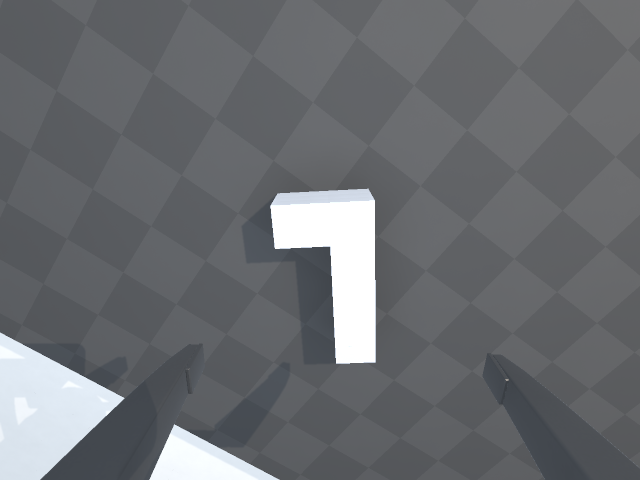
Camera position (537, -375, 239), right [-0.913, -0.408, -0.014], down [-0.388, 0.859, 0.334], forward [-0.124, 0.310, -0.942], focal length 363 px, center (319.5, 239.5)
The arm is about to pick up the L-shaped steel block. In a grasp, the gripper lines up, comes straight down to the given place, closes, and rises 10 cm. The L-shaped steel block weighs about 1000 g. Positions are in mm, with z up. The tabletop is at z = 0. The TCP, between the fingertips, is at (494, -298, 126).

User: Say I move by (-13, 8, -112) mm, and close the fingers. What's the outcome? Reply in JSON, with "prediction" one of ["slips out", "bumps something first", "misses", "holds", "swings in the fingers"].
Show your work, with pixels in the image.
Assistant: Open fingertips: (270, 265) and (426, 271)
Their height above the table: 14 mm
Way in: clear.
The fingers overlap it by 19 mm from their tips.
Width at the pads: 27 mm
Once gripped, the pads press on it head-on.
Weight: about 1000 g
Center of mass: (341, 264), 7 mm horizontally from the middle of where it's gripped
The pads can hold that.
Answer: {"prediction": "holds"}
